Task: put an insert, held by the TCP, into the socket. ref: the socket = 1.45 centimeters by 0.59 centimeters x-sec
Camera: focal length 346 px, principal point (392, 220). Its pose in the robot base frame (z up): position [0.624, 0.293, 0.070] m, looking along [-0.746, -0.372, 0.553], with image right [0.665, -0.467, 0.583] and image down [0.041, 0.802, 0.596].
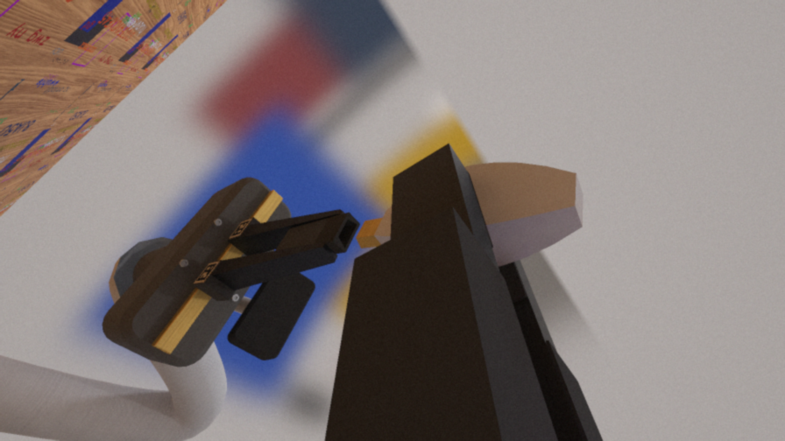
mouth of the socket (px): (347, 231)
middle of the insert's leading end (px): (363, 233)
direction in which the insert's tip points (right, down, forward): [-0.78, 0.14, 0.61]
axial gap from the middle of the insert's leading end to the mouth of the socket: 11.3 mm
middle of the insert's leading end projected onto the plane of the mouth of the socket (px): (345, 236)
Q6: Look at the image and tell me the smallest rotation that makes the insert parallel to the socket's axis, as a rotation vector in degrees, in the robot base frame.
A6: [1, 3, -1]
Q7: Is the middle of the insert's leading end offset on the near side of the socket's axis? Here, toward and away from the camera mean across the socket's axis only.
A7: yes
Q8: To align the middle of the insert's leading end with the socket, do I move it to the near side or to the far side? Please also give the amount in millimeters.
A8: far side, 1.6 mm
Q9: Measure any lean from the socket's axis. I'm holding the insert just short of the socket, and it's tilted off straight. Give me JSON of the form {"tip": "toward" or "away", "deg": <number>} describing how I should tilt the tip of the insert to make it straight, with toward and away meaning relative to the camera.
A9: {"tip": "away", "deg": 2}
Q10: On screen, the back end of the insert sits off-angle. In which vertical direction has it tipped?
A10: Down
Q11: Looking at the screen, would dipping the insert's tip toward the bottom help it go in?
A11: Yes
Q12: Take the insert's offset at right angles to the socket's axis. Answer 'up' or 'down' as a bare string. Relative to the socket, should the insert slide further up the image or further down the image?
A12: up
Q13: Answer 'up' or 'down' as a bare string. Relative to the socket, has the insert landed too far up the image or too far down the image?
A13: down
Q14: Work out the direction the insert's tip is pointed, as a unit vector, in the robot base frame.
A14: [-0.97, 0.25, -0.04]
